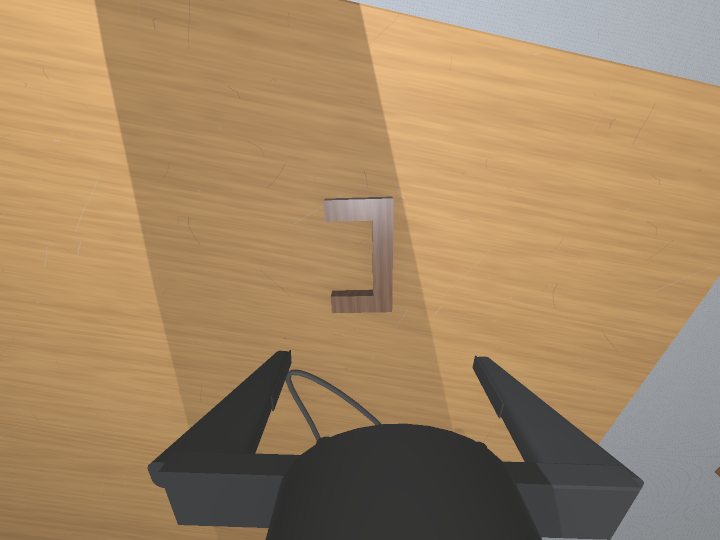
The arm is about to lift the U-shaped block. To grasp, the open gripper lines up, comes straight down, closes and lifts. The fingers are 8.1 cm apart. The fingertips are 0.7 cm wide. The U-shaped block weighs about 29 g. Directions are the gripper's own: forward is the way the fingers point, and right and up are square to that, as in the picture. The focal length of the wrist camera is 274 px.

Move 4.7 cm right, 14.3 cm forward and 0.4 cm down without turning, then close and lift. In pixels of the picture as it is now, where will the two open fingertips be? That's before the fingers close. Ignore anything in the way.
(380, 261) and (467, 263)

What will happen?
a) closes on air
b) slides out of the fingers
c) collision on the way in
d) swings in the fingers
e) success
c

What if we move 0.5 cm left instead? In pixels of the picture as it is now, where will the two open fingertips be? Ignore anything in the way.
(281, 355) and (463, 361)

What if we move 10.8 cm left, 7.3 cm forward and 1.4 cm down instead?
(167, 301) and (280, 304)

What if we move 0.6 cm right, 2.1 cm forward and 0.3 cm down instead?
(312, 335) and (468, 340)
